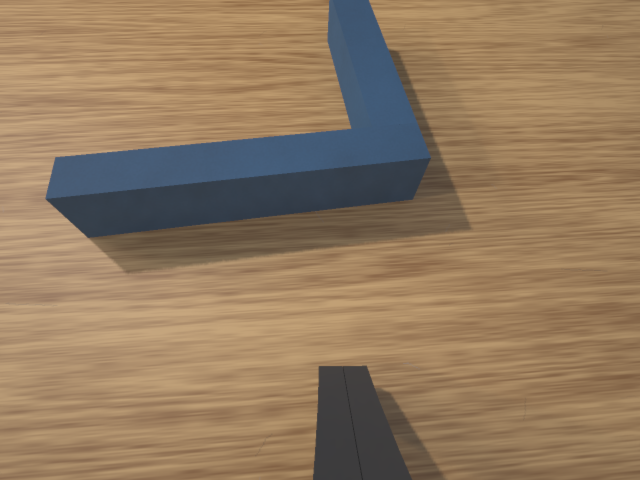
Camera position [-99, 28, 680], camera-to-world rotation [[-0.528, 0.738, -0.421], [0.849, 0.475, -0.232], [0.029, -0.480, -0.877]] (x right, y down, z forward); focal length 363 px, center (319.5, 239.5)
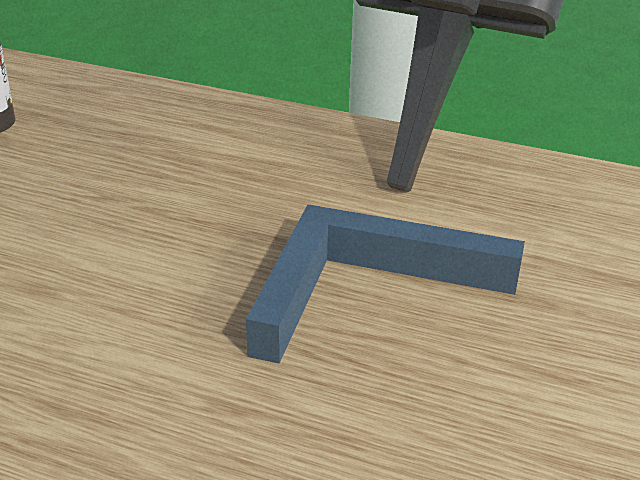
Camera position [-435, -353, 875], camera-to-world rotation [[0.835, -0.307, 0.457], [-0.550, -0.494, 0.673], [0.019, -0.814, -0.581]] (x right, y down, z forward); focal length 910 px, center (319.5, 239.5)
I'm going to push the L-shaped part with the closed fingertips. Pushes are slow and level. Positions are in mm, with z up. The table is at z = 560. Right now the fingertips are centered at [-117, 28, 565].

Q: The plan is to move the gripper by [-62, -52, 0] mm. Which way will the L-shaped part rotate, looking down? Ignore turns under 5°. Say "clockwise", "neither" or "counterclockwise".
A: neither
